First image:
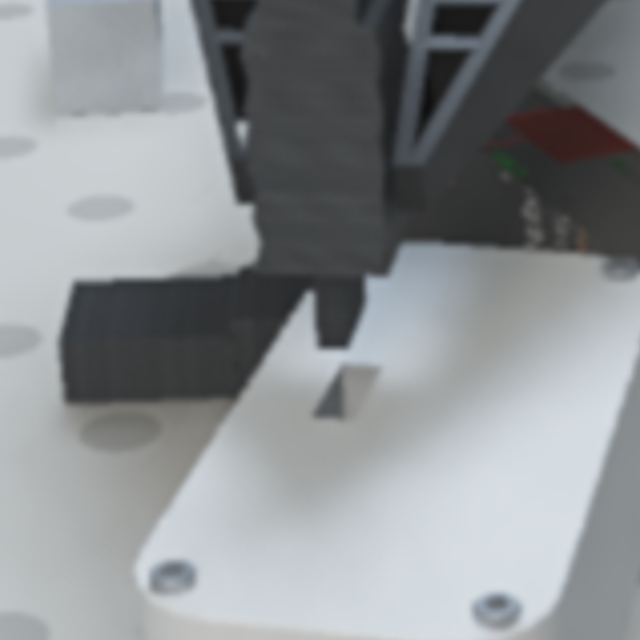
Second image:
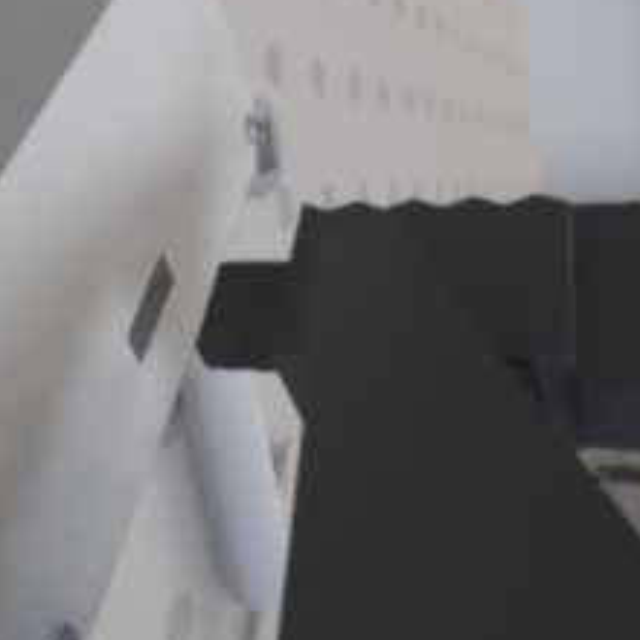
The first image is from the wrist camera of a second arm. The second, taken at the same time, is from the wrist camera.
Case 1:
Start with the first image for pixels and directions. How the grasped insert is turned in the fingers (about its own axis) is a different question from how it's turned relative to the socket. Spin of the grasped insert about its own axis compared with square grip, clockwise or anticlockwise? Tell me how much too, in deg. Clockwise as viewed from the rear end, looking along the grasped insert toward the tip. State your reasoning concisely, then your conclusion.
Across its tip, its midline runs from (327, 326) to (357, 328)
Square in the fingers, that would run from (327, 326) to (357, 328)
So it's rolled about 0°
Final answer: 0 degrees

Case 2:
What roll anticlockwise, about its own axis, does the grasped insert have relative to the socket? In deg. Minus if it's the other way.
5

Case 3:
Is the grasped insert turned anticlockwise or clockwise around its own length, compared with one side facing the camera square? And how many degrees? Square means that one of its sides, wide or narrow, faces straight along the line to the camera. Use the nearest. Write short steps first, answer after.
Across its tip, its midline runs from (327, 326) to (357, 328)
Square to the camera, that would run from (326, 328) to (358, 326)
So it's rolled about 11° clockwise
Final answer: 11 degrees clockwise
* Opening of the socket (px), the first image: (347, 391)
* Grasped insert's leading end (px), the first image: (342, 327)
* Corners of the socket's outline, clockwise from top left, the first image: (342, 362), (383, 366), (353, 421), (310, 417)
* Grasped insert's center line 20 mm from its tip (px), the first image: (334, 169)
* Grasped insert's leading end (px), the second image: (212, 313)
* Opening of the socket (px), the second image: (151, 307)
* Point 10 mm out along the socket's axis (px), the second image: (225, 308)
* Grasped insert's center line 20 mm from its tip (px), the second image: (378, 316)
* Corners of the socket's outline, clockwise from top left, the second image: (161, 251), (175, 280), (141, 367), (125, 337)
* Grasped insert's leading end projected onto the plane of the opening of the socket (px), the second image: (151, 312)
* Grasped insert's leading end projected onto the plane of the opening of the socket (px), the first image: (345, 388)
